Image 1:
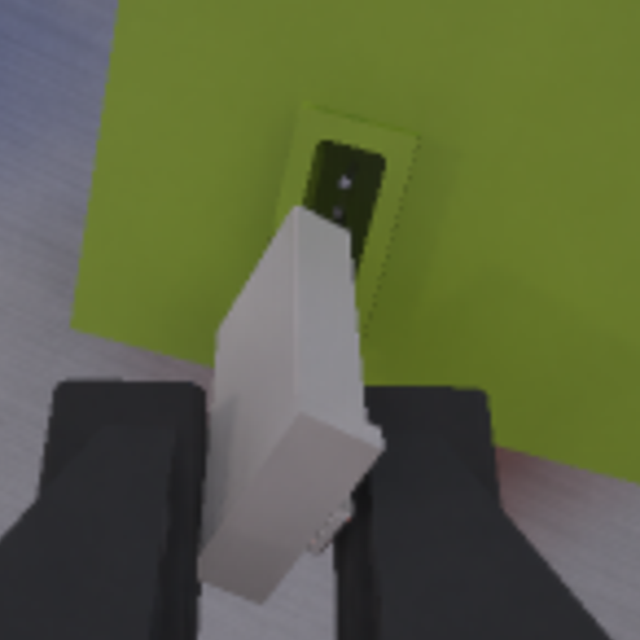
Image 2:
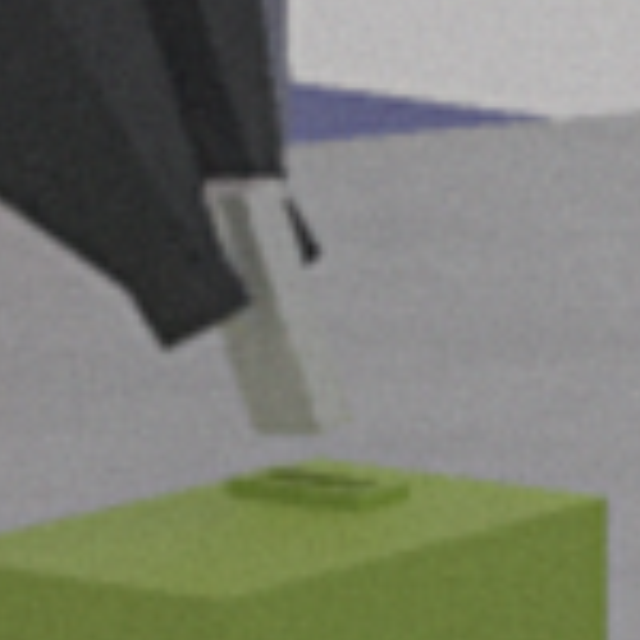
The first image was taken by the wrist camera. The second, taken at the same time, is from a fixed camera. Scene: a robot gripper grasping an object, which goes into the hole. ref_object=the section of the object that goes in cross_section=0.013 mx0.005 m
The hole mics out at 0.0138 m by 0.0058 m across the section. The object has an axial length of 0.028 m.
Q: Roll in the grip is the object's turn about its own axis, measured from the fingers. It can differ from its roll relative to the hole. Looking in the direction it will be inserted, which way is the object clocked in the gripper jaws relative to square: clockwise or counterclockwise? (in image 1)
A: Clockwise

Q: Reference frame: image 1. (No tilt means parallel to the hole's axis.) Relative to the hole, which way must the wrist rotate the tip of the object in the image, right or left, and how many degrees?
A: Right, 8 degrees

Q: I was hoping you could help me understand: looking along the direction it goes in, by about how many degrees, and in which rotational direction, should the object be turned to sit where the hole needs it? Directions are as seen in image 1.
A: 17° counterclockwise

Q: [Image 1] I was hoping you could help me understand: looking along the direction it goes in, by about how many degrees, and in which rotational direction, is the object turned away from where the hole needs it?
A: 17° clockwise

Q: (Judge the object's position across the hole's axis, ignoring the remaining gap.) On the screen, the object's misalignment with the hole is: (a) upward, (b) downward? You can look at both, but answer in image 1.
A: (b) downward

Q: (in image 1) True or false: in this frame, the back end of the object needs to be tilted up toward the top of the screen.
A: True

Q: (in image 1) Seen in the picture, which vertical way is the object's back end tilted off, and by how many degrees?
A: Down, 15°

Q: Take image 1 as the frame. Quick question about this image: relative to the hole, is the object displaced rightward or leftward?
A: It's displaced leftward.

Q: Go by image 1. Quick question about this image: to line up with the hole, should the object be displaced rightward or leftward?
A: It should be displaced rightward.
